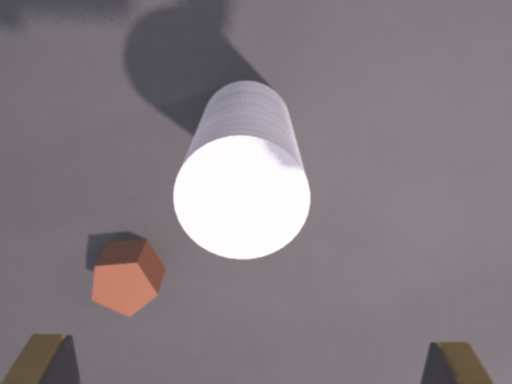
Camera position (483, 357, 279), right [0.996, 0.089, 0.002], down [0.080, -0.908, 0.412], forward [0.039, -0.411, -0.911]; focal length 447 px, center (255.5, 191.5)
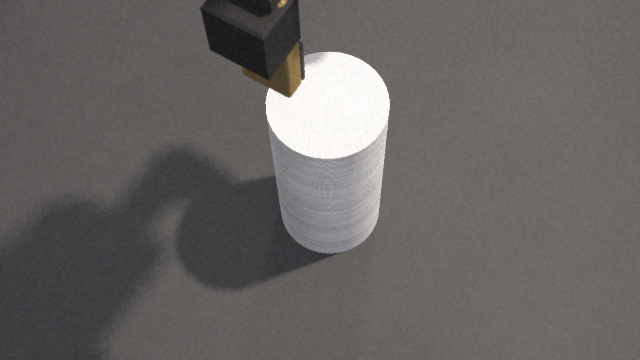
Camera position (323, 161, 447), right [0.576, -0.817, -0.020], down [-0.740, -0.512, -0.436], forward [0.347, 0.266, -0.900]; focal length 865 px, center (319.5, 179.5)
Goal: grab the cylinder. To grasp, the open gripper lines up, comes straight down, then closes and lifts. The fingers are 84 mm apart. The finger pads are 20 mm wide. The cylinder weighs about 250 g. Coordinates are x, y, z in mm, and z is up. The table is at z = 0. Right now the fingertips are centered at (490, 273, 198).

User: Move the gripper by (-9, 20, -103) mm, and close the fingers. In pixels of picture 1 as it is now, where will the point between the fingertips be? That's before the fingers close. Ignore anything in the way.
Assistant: (236, 150)

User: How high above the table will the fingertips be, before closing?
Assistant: 95 mm

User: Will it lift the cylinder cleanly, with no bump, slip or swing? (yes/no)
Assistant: yes

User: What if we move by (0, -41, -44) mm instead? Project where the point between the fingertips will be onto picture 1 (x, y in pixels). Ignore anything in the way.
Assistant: (242, 360)

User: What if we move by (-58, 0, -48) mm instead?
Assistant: (79, 247)

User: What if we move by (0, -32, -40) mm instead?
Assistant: (244, 348)
